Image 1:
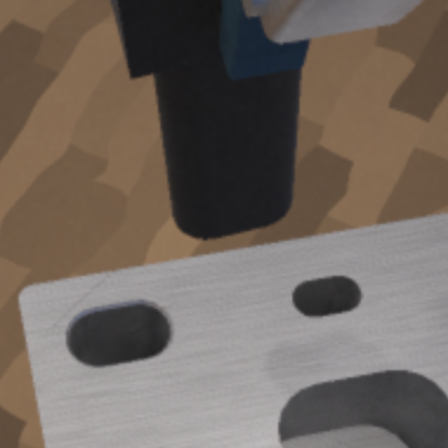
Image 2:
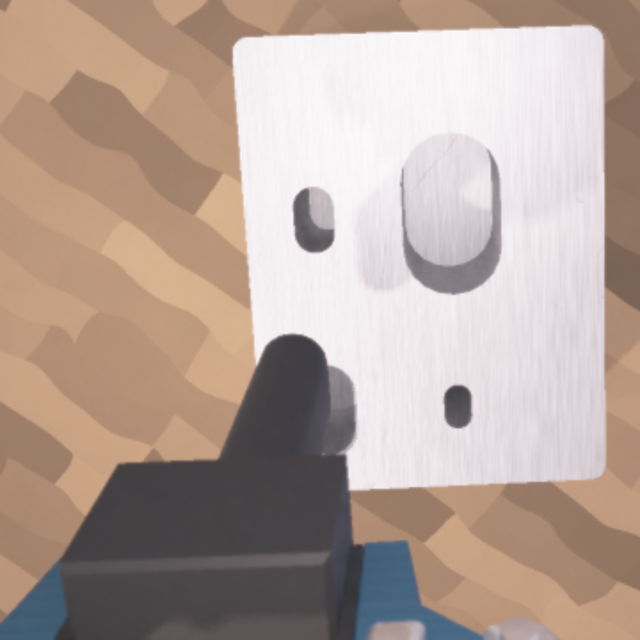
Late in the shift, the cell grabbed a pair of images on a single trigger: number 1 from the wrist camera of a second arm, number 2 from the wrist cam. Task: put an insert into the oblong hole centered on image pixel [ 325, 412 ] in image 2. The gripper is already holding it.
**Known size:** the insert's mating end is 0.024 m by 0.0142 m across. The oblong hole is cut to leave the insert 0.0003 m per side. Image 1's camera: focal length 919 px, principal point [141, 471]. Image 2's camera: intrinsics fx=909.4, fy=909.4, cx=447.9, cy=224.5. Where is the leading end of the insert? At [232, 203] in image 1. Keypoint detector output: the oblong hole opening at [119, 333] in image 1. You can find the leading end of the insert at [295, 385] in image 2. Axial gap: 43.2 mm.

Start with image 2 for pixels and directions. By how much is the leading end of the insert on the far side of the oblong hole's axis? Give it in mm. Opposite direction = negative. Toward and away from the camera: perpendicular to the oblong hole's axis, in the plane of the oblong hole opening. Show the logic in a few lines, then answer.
Image 2: leading end at [295, 385], oblong hole at [325, 412]
Image 1: leading end at [232, 203], oblong hole at [119, 333]
Let g be the gap along the axis, d the offset away from image 2's camera, and s the offset to the right in image 2
s ≈ -8.6 mm
In image 2 it looks -3.8 mm out along the axis: 0.38 g + 0.92 d + 0.04 s = -3.8
In image 1 it looks 24.6 mm out along the axis: 0.48 g + 0.17 d - 0.86 s = 24.6
Solving: g = 43.5 mm, d = -21.7 mm
=> -21.7
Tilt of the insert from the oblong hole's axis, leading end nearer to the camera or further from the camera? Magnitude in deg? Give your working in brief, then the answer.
Leading end at [295, 385]
50 mm back along its center line: [251, 530]
If it were straight, that would be at [252, 497]
The difference has a component of 33.3 px further from the camera
At about 5.87 px/mm, that's 33.3 / 5.87 = 5.7 mm
Its tail end leans asin(5.7 / 50) = 7° that way, so its leading end points nearer to the camera
=> 7° nearer
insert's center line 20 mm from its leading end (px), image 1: [229, 134]
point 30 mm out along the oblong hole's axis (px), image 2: [312, 462]
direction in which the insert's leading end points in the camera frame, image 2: [-0.02, -0.29, 0.96]
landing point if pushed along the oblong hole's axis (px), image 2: [318, 326]
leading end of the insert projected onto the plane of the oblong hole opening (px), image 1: [214, 314]
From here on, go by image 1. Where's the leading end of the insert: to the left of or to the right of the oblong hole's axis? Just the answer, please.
right
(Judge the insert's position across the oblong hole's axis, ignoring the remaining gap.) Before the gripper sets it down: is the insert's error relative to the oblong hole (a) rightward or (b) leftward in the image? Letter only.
a
